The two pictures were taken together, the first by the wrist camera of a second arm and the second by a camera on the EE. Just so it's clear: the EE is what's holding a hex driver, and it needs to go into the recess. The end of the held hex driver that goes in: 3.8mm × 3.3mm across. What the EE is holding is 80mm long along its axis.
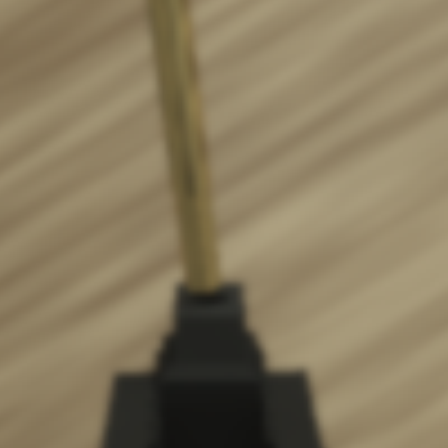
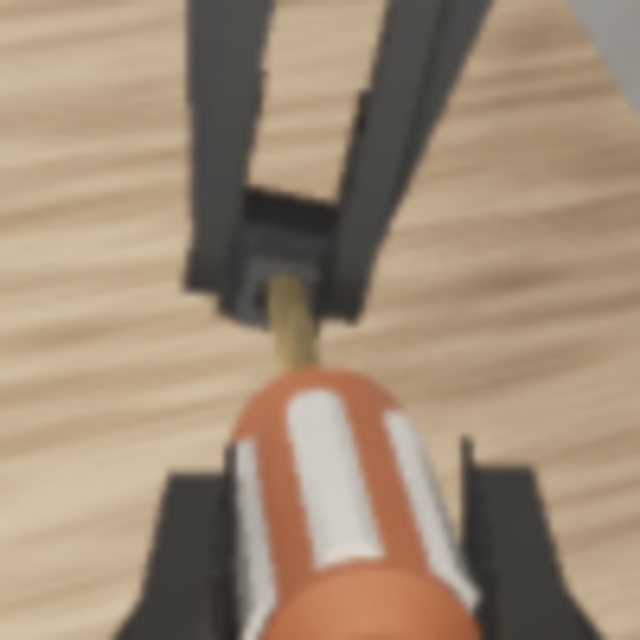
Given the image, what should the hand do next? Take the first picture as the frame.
Swing the hex driver's back end 5.8 degrees to the right, pivoting on its tip. Twist it 13.5 degrees clockwise, as seen from its back end. Move the hex driver 0.5 mm to the right and 1.7 mm away from the viewer. Then slide it straight in.
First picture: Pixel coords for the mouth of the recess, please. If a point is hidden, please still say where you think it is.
[209, 295]
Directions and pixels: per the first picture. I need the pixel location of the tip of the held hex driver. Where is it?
[203, 286]
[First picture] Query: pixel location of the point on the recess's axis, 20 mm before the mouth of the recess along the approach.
[206, 99]
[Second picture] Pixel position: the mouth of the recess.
[275, 298]
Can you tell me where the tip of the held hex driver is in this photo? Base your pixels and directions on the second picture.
[283, 289]
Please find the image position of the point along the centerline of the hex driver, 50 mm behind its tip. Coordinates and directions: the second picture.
[330, 497]
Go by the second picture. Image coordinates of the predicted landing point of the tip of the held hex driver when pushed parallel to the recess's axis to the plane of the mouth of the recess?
[284, 284]
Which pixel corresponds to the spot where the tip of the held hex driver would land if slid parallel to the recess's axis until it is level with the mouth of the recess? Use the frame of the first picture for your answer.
[204, 302]
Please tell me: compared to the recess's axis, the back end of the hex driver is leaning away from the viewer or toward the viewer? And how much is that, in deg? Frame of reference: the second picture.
Away, 1.7 degrees
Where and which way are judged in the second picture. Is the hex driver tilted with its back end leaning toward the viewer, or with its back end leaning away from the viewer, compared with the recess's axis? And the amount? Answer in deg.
Away, 1.7 degrees
